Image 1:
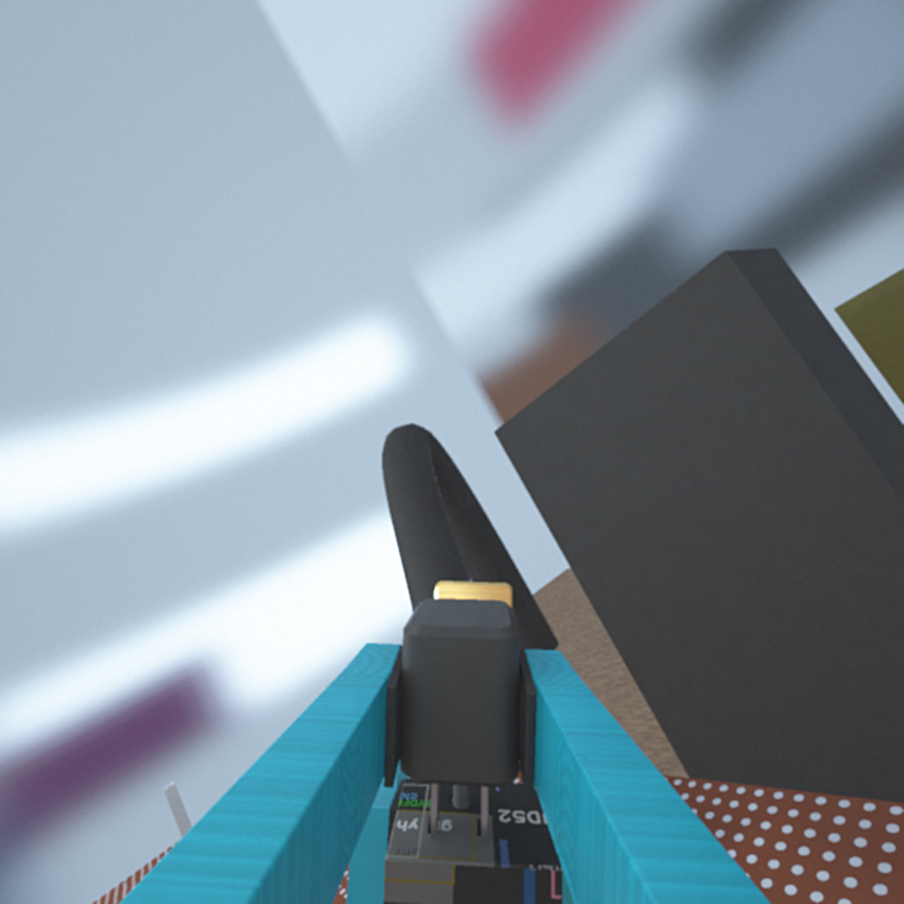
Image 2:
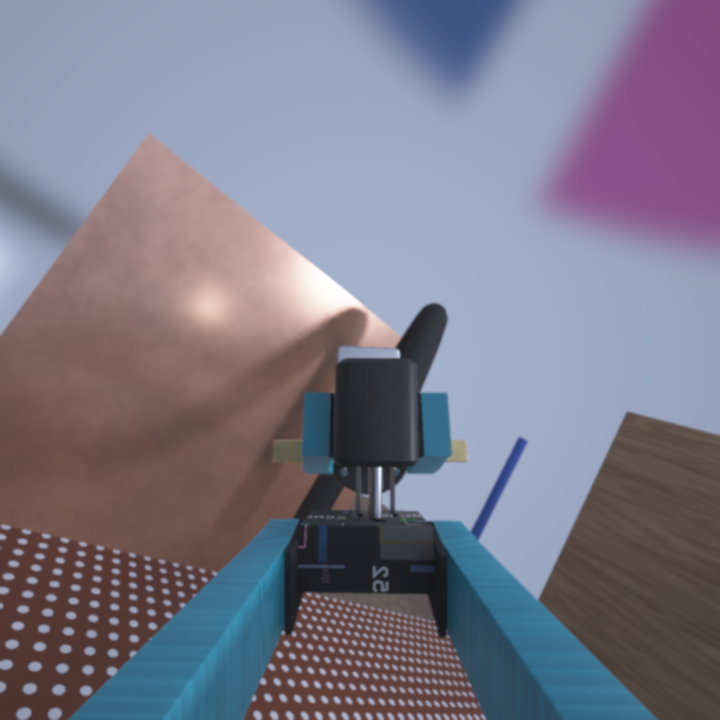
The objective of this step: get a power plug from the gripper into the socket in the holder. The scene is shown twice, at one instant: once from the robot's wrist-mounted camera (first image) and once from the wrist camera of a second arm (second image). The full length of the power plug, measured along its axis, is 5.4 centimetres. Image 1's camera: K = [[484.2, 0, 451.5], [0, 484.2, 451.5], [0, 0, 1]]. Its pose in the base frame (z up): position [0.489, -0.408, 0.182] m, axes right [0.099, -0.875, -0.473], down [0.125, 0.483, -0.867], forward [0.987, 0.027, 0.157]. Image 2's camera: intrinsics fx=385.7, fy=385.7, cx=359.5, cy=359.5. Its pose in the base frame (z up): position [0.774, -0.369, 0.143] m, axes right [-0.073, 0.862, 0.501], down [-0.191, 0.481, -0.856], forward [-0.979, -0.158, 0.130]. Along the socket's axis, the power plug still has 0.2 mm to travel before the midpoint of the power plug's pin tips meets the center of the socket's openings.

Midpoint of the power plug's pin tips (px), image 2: [375, 515]
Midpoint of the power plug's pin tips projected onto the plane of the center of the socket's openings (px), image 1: [460, 820]
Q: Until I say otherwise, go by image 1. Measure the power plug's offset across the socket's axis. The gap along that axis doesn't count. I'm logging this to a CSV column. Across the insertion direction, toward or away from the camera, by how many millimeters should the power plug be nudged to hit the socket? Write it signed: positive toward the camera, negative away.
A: -2.9
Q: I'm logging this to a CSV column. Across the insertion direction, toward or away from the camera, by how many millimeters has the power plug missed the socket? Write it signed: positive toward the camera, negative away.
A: 2.9
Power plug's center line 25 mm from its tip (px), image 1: [461, 721]
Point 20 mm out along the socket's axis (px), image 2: [378, 458]
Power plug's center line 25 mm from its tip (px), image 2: [375, 444]
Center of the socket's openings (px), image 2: [378, 517]
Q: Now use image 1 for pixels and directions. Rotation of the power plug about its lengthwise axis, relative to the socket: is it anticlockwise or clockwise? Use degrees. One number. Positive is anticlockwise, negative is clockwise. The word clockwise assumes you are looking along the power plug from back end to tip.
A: -1
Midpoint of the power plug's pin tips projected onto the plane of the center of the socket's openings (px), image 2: [375, 516]
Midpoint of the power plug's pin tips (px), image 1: [460, 819]
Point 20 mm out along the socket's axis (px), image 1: [458, 736]
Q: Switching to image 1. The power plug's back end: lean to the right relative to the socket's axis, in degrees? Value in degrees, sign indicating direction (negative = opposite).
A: 0
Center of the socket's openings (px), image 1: [456, 812]
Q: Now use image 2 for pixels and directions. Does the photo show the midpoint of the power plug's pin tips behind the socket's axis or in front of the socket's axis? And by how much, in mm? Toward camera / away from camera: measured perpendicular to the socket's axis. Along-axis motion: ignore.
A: 2.8 mm behind
